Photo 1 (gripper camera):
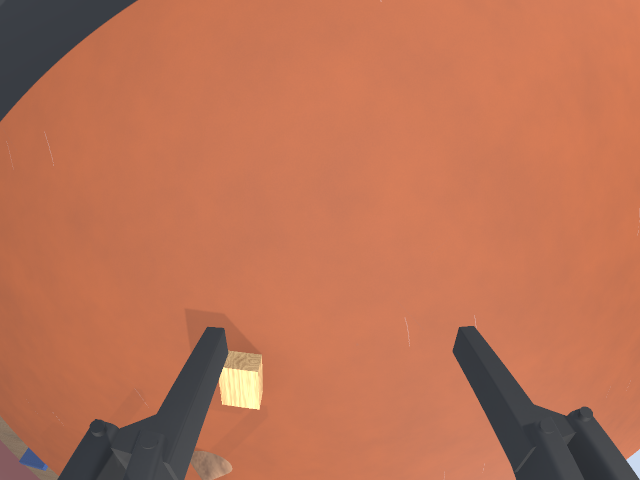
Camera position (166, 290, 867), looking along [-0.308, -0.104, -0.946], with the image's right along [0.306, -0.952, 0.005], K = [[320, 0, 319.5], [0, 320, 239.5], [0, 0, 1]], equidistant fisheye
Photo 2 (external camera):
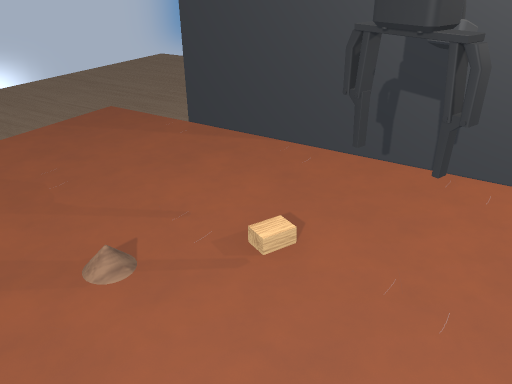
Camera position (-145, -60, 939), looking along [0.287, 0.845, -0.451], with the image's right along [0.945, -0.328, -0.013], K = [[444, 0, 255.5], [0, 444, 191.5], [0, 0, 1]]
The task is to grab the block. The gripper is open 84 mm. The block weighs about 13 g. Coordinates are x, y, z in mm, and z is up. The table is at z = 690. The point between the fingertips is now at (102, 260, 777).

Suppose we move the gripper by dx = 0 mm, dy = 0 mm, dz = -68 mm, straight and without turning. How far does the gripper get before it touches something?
All the way
